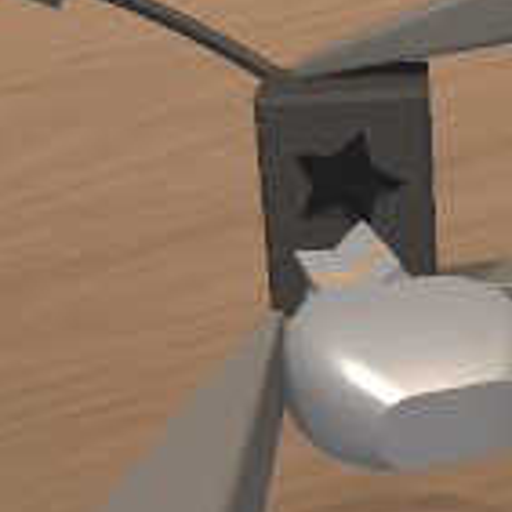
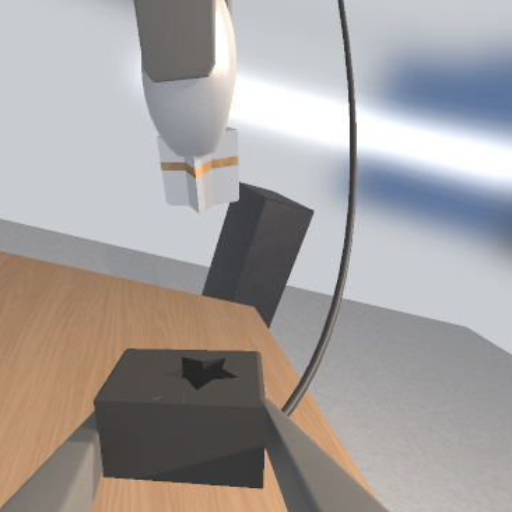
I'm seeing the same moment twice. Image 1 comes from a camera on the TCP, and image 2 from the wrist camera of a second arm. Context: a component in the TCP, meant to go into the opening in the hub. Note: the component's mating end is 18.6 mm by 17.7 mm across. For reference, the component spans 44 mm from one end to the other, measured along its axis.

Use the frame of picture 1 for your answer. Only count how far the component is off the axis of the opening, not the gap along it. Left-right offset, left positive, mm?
-1.9 mm
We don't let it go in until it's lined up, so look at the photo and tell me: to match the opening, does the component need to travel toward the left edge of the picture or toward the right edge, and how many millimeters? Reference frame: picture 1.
Toward the left edge, 1.9 mm
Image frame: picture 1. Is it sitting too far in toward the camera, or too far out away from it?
Too far in toward the camera
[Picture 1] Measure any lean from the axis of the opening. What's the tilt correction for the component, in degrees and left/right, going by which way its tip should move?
20.2° right
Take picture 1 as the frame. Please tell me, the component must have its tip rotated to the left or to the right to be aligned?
To the right.
